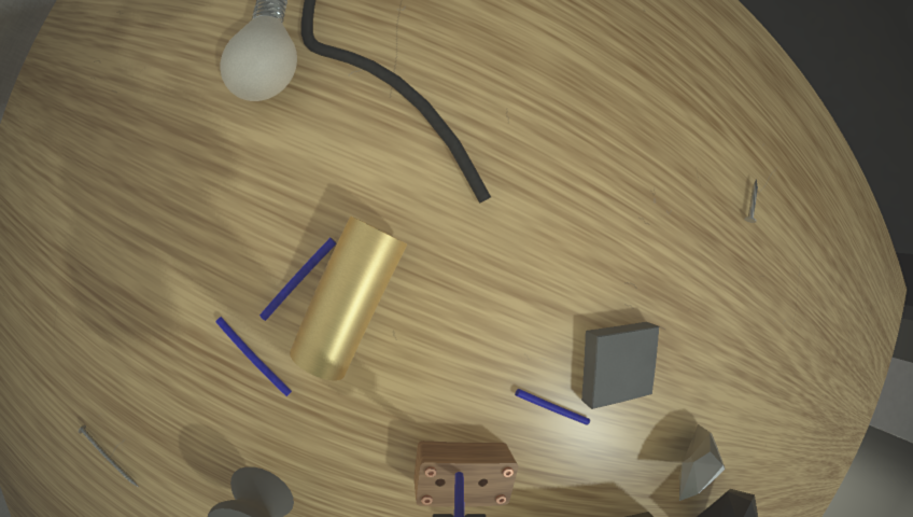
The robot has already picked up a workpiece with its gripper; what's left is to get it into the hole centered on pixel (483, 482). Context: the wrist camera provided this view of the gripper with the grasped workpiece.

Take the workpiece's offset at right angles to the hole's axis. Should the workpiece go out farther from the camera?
Yes
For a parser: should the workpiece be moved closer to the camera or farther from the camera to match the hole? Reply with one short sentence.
It should be moved farther from the camera.
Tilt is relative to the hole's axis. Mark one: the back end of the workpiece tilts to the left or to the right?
left
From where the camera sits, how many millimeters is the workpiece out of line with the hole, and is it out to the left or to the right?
10.4 mm, to the left
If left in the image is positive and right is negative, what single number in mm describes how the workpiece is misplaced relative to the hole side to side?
+10.4 mm
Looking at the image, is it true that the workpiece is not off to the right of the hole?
Yes
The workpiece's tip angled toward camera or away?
away
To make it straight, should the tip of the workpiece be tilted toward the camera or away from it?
The tip should be tilted 6.7° toward the camera.
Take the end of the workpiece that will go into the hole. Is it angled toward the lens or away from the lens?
Away from the lens
